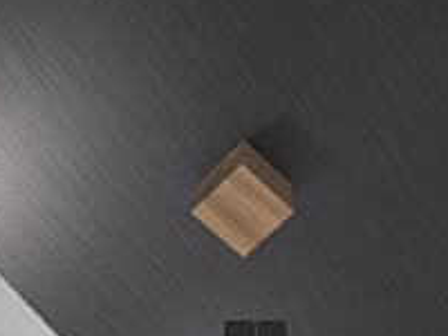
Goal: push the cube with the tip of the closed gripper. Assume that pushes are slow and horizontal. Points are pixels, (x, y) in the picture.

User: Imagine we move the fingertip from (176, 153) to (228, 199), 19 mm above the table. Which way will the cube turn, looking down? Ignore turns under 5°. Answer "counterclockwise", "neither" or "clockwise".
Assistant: counterclockwise
